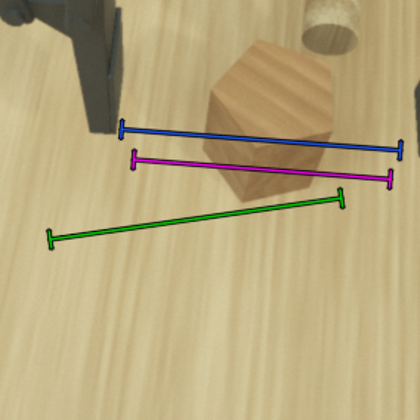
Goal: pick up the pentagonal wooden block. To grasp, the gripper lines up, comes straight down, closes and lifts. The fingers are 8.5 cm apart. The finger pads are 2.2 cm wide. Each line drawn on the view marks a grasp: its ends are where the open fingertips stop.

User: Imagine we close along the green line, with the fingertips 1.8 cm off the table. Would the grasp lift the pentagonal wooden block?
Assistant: No.
